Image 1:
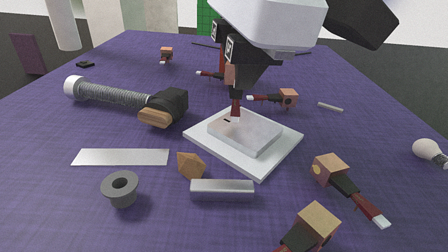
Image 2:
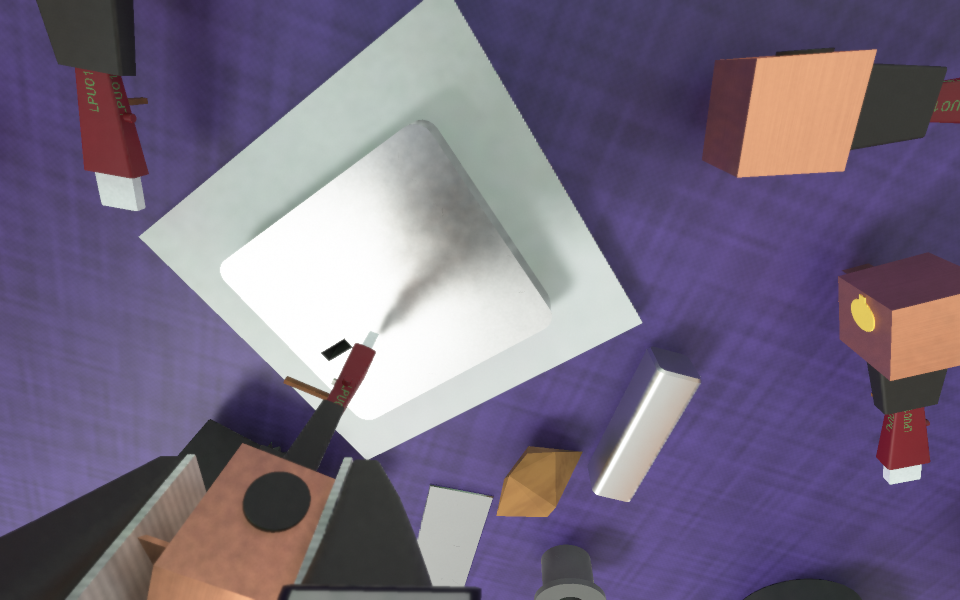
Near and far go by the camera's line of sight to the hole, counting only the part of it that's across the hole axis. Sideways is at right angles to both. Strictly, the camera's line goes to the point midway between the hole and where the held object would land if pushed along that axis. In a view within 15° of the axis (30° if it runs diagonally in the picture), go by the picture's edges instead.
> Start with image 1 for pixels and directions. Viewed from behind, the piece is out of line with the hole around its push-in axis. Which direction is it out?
Counterclockwise
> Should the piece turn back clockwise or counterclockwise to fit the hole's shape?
clockwise
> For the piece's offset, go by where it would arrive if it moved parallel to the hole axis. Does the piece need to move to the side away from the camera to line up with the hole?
Yes
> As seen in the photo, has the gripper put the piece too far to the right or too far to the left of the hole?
It has put it too far to the right.
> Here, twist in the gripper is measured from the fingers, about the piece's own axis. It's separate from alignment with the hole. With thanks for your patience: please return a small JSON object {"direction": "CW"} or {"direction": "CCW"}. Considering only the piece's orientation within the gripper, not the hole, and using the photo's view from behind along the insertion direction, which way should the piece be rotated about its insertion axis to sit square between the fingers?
{"direction": "CCW"}
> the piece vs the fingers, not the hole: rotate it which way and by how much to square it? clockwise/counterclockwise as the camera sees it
counterclockwise, 24.6°
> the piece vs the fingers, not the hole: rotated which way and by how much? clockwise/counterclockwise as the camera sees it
clockwise, 24.6°
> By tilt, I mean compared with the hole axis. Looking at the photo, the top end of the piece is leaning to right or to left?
left
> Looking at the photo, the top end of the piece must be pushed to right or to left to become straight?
right
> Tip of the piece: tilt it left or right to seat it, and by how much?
Left by 3.8°
